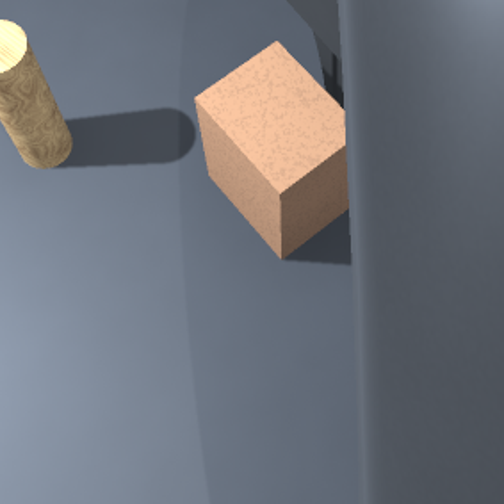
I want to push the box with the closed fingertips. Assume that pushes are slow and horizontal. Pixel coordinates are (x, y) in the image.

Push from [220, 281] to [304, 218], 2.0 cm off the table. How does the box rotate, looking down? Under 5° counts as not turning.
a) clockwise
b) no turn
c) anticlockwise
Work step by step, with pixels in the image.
In the image, it goes mostly right.
The center of mass is at [279, 155]. Projected to the push's height, it's at [279, 175].
The push's line passes below the center of mass.
Pushing right, below the center of mass, turns it counterclockwise.
Answer: c
